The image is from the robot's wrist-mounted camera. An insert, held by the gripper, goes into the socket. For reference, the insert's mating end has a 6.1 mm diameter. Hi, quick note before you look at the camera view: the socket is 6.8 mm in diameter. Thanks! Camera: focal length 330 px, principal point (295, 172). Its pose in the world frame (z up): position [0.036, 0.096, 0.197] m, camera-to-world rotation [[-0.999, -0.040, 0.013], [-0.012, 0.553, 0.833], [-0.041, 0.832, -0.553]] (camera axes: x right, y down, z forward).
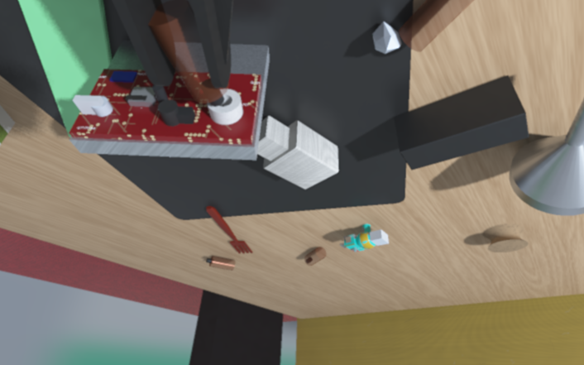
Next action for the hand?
Swing the insert's rear end 12.9° right and 6.4° closer to the camera, pivoting on its tip. Shift the insert 2.5 mm right and 1.9 mm farther from the camera. Then guide it straight in.
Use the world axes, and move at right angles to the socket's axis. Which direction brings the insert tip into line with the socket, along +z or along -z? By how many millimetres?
2.7 mm -z
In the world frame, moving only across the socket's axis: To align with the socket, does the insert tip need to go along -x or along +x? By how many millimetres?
1.8 mm -x
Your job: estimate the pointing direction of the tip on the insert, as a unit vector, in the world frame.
[-0.25, 0.97, 0.03]
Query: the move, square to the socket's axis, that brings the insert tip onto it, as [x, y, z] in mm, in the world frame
[-1.8, 0.0, -2.7]
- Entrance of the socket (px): (223, 100)
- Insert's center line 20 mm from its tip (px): (193, 59)
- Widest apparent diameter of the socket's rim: 17 px
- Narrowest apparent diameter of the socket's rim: 12 px
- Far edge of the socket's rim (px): (222, 94)
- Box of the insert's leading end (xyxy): [210, 96, 224, 106]
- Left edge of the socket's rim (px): (215, 102)
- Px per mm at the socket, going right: 2.5
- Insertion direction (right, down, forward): [-0.01, 0.55, 0.83]
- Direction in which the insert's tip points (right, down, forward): [0.23, 0.57, 0.79]
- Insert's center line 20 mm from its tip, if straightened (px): (207, 59)
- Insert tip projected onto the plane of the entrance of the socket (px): (218, 105)
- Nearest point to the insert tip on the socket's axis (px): (223, 96)
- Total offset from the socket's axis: 3.2 mm
